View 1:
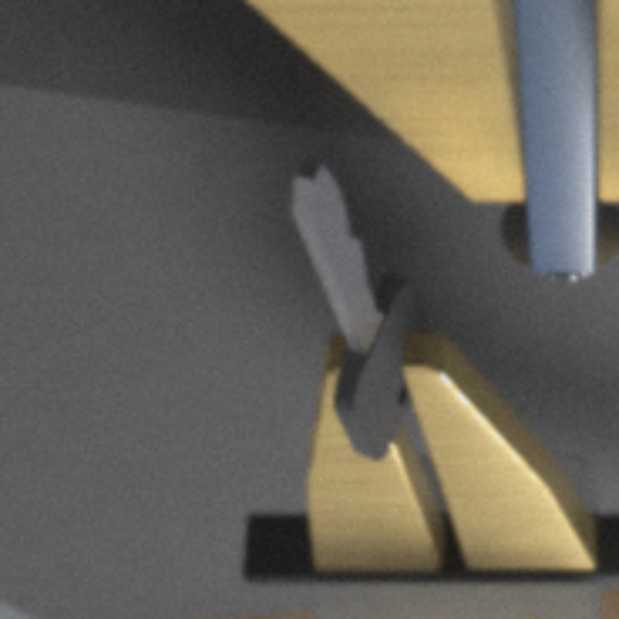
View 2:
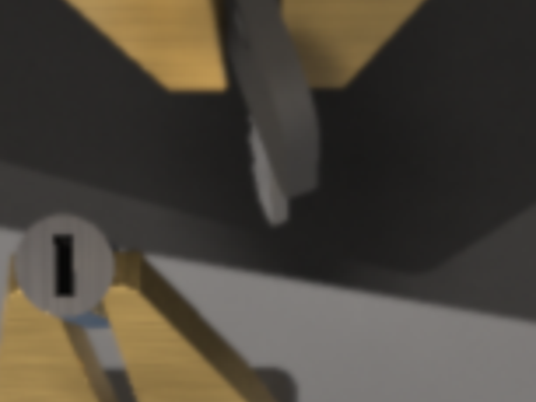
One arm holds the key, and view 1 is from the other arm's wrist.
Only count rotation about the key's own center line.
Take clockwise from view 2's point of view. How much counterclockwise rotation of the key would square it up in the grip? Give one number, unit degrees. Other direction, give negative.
-20
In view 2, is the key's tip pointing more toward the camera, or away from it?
Away
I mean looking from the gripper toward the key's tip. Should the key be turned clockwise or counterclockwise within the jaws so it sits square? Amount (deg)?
Clockwise, 20 degrees
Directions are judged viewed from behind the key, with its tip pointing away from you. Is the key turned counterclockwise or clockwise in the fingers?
Counterclockwise
